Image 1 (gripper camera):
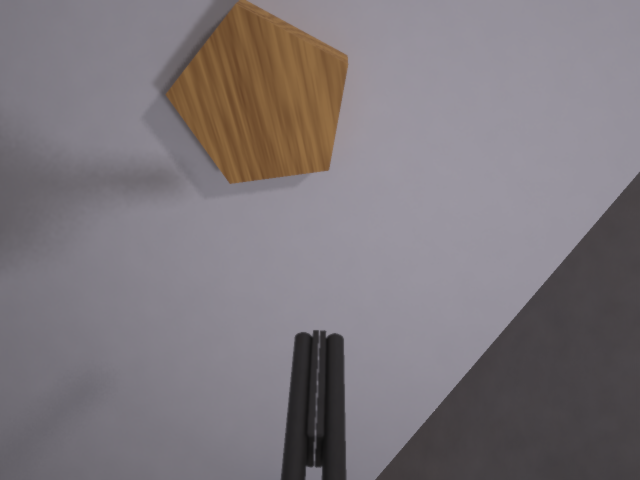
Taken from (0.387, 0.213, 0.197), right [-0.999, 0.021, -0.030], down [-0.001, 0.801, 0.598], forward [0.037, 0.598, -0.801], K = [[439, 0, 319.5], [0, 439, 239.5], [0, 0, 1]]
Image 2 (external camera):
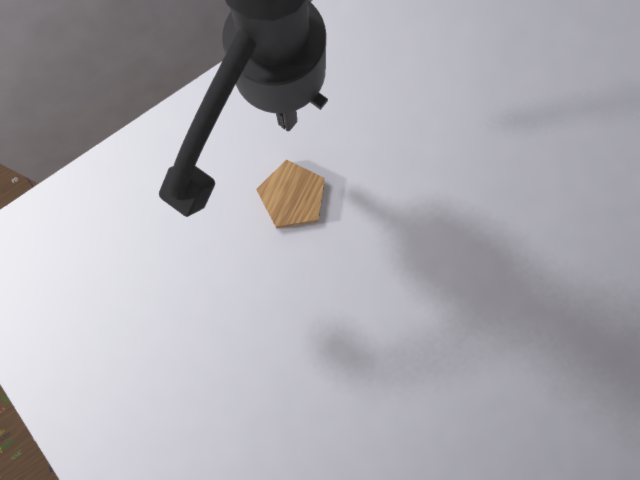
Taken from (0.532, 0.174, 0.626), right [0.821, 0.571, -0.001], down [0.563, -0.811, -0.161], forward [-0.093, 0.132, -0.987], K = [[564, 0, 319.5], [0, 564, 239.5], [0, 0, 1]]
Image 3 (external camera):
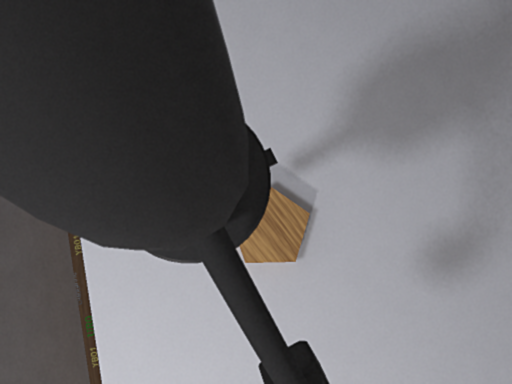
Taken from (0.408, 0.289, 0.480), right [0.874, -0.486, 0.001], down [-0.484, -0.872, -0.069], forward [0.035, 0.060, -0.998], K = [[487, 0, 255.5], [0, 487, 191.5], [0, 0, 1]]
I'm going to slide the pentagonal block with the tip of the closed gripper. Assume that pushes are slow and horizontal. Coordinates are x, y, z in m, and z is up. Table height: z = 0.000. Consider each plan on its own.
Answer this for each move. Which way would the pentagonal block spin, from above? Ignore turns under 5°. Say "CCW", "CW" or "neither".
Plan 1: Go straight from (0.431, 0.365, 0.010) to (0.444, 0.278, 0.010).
CW
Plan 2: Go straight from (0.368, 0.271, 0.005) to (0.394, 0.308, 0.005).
CW
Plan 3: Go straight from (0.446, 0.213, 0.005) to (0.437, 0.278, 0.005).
CCW
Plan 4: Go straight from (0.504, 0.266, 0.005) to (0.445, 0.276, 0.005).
neither
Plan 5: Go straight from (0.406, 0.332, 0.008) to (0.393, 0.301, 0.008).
CCW
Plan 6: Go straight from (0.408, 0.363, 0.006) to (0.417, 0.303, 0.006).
neither
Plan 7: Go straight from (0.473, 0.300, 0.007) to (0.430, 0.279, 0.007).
CW
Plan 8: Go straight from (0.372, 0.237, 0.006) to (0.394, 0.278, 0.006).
CW
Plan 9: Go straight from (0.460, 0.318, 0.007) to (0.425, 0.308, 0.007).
CCW
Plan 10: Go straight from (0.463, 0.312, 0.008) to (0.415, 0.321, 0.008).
CCW
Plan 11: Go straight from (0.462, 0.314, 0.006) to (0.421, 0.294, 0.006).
CCW
